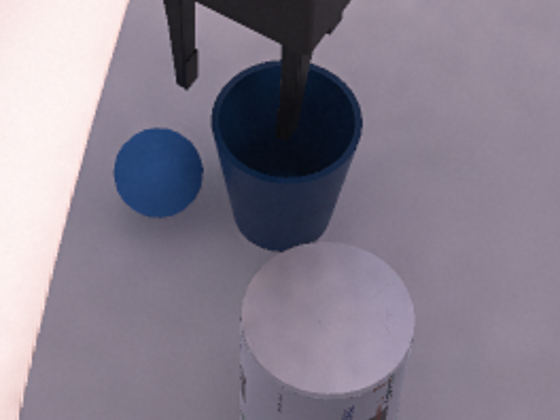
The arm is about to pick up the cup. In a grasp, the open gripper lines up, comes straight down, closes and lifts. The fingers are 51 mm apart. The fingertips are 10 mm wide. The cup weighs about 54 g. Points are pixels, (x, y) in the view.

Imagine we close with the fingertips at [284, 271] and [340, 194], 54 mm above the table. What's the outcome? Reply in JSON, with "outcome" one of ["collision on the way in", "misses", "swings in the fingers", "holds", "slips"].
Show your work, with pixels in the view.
Way in: a finger hits the cup at [343, 164].
Answer: {"outcome": "collision on the way in"}
